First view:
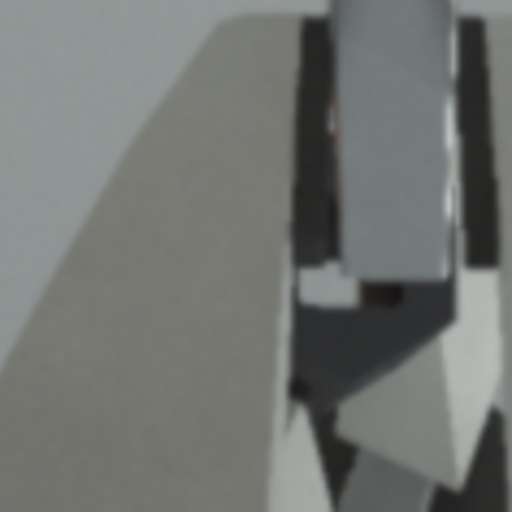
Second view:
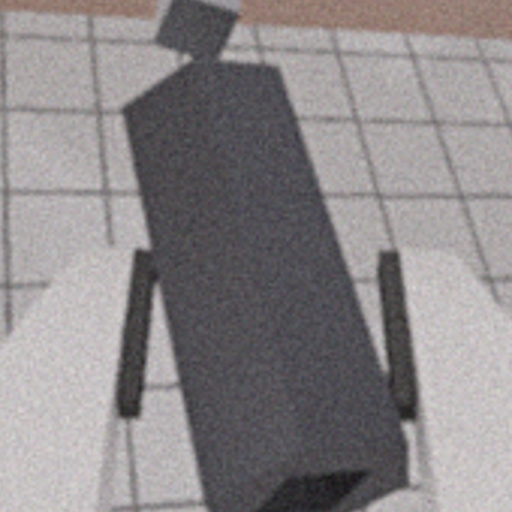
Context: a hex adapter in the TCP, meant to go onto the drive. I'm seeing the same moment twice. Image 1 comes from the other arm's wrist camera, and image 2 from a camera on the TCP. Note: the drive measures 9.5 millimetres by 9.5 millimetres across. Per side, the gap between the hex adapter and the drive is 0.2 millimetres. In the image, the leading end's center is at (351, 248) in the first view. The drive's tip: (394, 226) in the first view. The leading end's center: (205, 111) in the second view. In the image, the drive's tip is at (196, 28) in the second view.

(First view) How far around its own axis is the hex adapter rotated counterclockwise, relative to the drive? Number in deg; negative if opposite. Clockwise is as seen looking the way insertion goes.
-1
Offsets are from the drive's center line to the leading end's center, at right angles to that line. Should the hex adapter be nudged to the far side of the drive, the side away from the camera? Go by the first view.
No
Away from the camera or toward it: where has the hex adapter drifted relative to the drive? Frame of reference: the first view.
Away from it
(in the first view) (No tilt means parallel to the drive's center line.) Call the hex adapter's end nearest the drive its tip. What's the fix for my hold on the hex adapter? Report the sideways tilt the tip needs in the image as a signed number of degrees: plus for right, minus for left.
-6°
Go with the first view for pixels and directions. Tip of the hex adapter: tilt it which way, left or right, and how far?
6° to the left
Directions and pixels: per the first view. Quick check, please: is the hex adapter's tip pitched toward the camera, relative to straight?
Yes
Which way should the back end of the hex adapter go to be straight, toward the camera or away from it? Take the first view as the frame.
Toward the camera, by 19°.
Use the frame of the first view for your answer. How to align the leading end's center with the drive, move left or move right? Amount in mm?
4.0 mm right
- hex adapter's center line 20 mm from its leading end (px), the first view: (335, 276)
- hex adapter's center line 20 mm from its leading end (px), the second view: (243, 247)
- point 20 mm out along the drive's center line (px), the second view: (187, 128)
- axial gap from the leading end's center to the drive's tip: 10.9 mm
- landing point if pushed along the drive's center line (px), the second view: (209, 58)
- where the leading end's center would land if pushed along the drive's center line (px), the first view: (349, 189)
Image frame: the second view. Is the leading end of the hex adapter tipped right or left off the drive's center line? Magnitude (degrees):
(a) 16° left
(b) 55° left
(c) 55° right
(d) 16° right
a
